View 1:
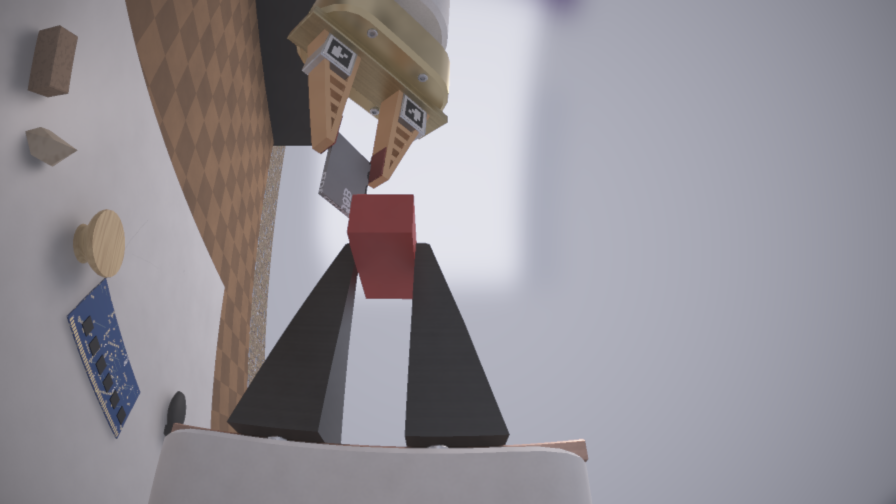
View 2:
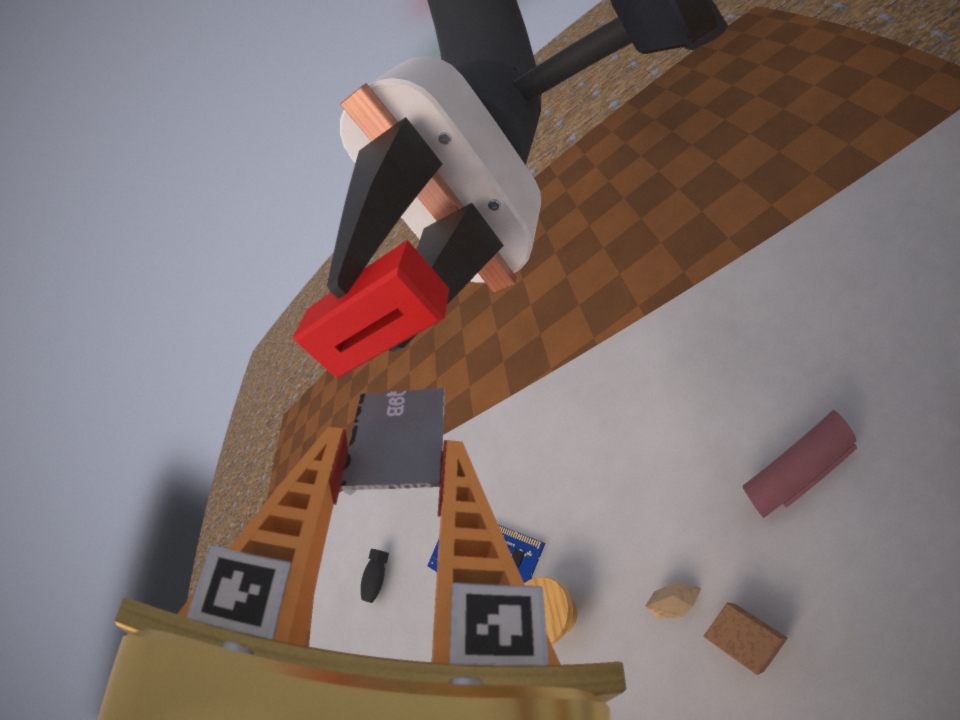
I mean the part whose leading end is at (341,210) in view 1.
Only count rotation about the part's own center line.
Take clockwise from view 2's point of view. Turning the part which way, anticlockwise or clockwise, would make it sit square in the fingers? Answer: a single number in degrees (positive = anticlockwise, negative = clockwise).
-12

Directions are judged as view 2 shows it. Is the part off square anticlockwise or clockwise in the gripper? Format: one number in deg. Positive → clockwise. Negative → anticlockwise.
-12

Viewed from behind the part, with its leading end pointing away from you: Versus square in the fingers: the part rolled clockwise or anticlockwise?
anticlockwise
